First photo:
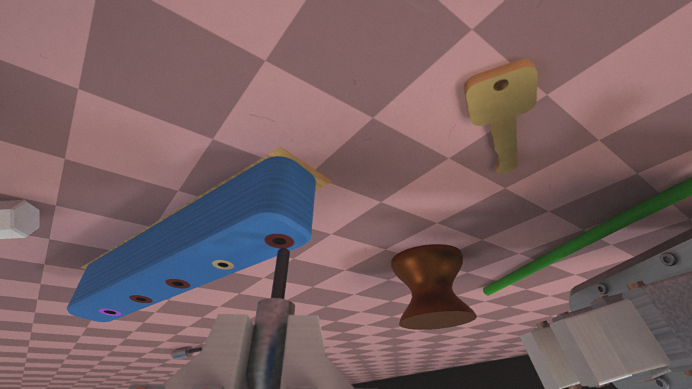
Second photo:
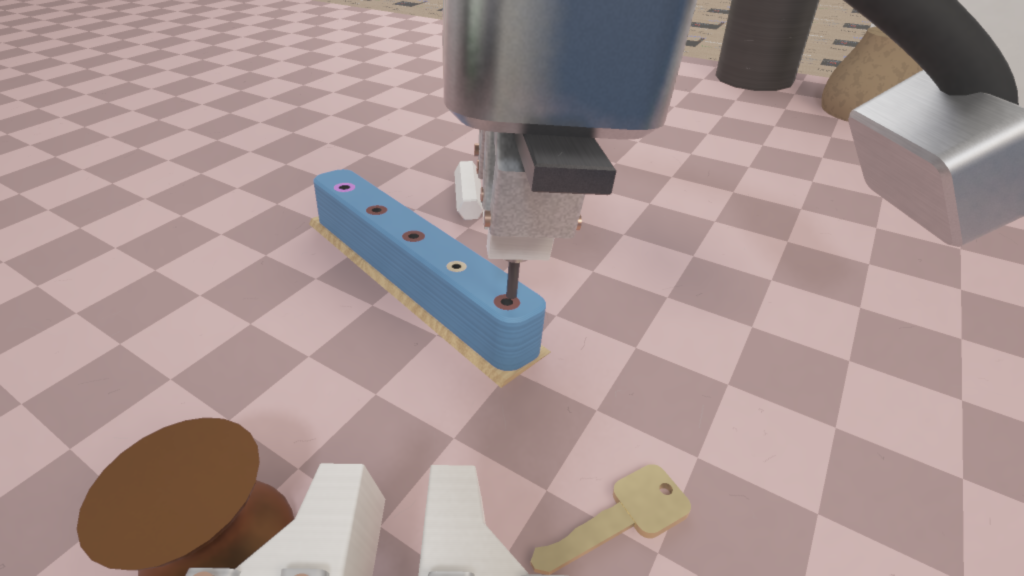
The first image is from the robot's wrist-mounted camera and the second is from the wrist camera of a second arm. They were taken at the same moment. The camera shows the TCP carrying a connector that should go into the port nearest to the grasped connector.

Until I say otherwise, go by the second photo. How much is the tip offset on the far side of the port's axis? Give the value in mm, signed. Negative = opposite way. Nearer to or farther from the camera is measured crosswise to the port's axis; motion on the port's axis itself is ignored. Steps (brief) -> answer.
The second photo: tip at [511, 296], port at [506, 302]
The first photo: tip at [284, 250], port at [279, 241]
Let g be the gap along the axis, d the offset away from the second photo's camera, and s the offset to the right in the second photo
s ≈ 1.5 mm
In the second photo it looks 2.0 mm out along the axis: 0.8 g + 0.59 d = 2.0
In the first photo it looks 1.9 mm across the axis (right is positive): -1.0 d - 0.08 s = 1.9
Solving: g = 4.0 mm, d = -2.0 mm
Final answer: -2.0

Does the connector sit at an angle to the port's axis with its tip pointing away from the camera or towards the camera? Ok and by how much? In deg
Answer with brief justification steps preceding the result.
Tip at [511, 296]
10 mm back along its center line: [513, 273]
If it were straight, that would be at [513, 273]
The difference has a component of 0.0 px away from the camera
At about 1.58 px/mm, that's 0.0 / 1.58 = 0.0 mm
Its tail end leans asin(0.0 / 10) = 0° that way
Final answer: 0°

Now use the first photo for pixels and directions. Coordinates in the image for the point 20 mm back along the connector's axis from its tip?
[275, 311]

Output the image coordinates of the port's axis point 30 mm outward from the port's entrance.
[265, 334]

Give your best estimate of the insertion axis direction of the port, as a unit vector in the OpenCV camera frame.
[0.02, -0.79, 0.61]

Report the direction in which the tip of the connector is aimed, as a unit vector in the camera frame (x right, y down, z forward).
[0.02, -0.79, 0.61]

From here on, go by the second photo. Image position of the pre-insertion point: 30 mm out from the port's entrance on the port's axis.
[512, 230]

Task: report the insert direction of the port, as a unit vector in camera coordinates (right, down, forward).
[-0.07, 0.82, 0.57]

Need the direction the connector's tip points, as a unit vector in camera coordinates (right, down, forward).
[-0.07, 0.82, 0.57]

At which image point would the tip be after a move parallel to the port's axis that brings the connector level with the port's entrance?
[510, 305]

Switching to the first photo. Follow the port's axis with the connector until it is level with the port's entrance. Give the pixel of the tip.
[285, 239]
